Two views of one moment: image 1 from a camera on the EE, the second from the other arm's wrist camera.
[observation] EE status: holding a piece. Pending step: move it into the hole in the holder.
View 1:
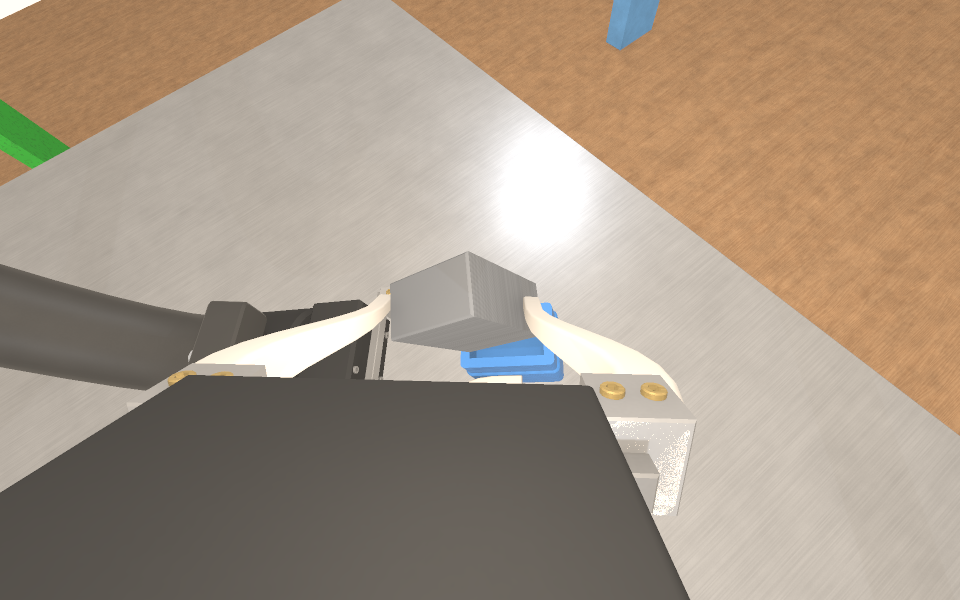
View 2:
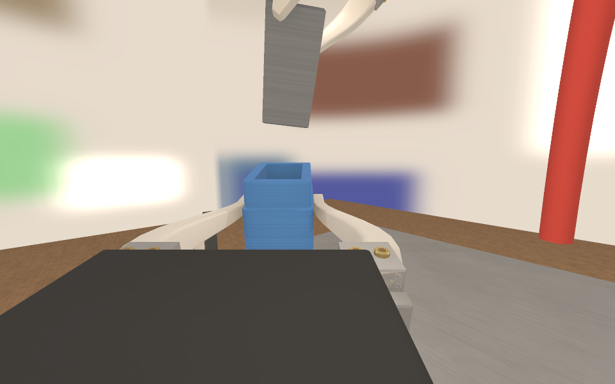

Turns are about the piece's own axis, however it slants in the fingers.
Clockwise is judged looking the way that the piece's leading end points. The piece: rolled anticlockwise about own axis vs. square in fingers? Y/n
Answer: yes
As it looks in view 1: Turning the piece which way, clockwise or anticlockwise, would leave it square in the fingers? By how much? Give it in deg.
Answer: 8.5° clockwise
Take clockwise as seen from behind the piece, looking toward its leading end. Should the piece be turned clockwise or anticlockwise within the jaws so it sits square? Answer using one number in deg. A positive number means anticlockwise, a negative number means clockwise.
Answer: -8.5
